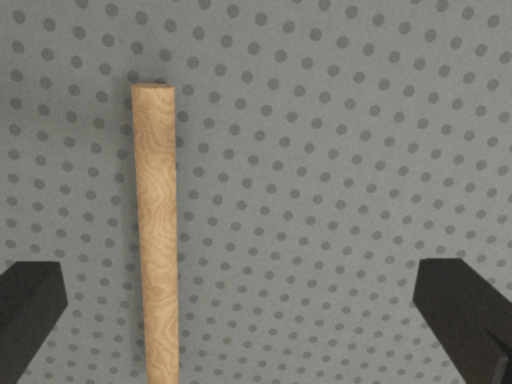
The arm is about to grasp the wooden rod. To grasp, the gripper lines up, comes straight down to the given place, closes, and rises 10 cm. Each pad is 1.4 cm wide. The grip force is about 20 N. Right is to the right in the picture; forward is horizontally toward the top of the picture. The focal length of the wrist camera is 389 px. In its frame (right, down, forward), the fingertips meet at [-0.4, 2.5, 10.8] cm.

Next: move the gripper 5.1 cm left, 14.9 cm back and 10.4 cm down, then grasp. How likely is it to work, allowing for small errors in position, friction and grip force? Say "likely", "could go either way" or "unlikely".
likely
